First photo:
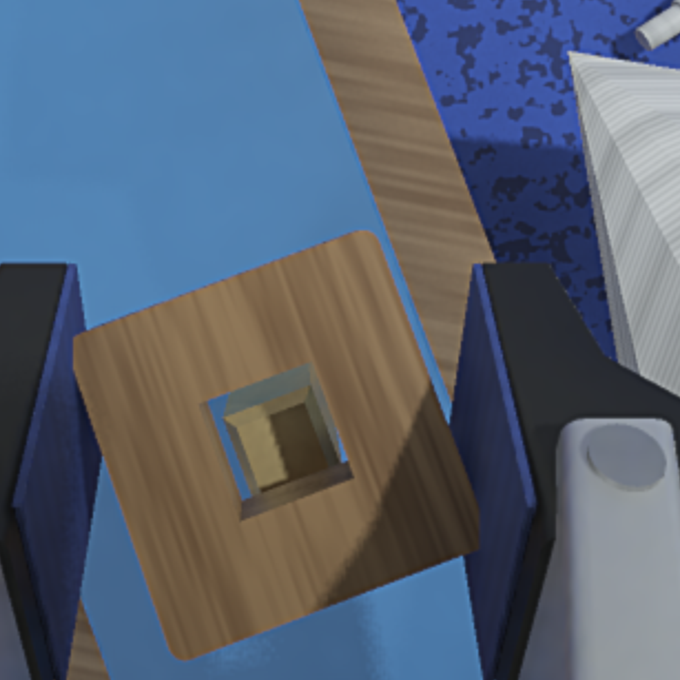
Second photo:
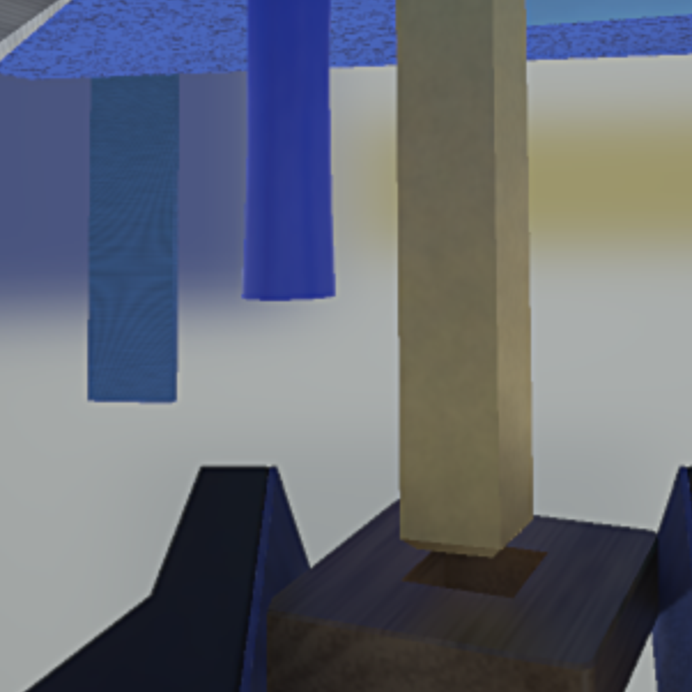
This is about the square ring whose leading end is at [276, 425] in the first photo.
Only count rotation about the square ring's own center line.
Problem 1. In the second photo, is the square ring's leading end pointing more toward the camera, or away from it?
Toward
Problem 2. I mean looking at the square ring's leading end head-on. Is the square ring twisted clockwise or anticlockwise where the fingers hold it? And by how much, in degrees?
Clockwise, 20°
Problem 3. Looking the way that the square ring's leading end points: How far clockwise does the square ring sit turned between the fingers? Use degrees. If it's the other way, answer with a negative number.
-20
